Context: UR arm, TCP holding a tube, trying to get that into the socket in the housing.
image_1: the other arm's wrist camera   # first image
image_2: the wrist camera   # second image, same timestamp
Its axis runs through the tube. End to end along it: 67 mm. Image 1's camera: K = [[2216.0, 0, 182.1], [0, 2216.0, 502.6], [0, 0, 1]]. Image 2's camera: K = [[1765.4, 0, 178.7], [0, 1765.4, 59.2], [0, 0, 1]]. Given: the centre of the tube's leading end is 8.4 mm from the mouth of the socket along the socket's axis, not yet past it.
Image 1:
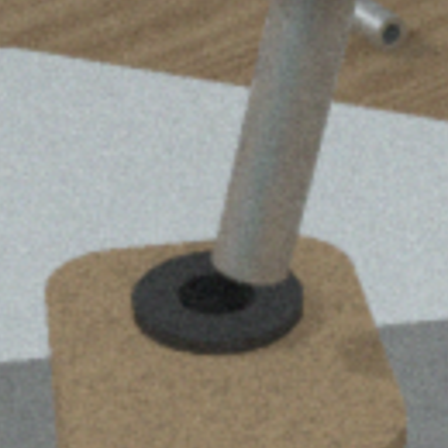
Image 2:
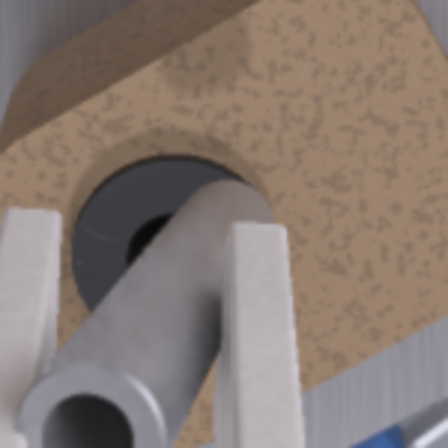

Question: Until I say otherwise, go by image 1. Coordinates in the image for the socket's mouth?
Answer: [217, 293]

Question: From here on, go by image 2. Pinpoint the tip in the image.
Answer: [227, 228]

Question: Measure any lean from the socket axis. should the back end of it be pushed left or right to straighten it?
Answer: right

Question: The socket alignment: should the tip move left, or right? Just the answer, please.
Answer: left

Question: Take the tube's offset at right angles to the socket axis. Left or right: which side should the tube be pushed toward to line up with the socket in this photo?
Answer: left

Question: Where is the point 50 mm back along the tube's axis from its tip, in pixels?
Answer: [137, 364]

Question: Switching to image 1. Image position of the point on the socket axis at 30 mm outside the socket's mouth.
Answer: [211, 68]

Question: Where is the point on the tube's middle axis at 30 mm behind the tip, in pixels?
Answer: [308, 25]

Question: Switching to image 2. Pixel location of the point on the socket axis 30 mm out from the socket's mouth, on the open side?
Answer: [172, 393]

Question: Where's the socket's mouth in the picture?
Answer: [174, 258]

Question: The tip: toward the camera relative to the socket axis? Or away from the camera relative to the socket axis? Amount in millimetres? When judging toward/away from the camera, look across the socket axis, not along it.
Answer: toward, 6.5 mm

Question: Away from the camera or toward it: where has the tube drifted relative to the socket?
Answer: Toward it

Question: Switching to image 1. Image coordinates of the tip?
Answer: [250, 264]

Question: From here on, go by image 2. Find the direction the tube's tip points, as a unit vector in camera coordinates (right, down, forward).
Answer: [0.15, -0.09, 0.98]

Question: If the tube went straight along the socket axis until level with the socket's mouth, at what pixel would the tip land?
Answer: [225, 197]

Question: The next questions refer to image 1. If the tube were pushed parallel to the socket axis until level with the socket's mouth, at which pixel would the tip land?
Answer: [251, 325]

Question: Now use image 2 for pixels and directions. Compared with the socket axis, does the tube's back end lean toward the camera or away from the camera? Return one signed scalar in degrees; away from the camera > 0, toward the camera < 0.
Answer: -10.8
